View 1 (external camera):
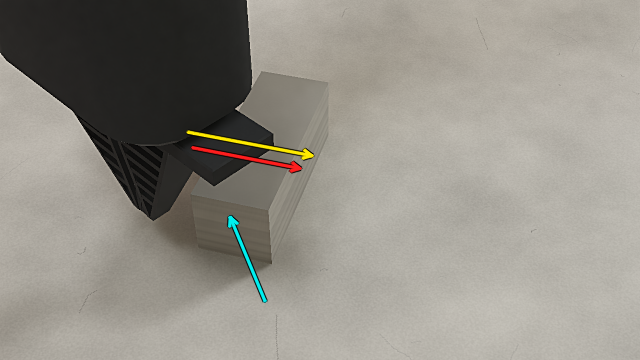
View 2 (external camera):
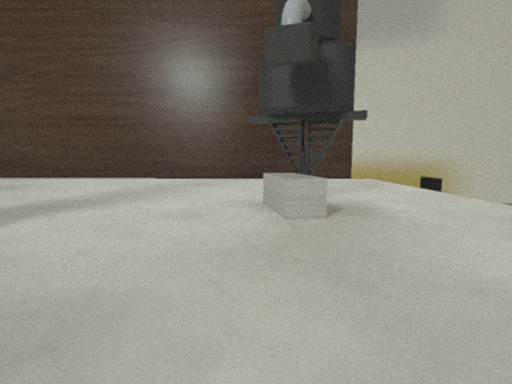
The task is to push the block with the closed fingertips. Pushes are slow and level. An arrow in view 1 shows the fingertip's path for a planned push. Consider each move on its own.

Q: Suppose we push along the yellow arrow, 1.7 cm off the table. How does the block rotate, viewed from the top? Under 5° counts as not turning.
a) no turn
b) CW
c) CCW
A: b

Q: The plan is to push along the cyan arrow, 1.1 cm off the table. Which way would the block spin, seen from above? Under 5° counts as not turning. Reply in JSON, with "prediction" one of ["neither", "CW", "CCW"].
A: {"prediction": "CW"}
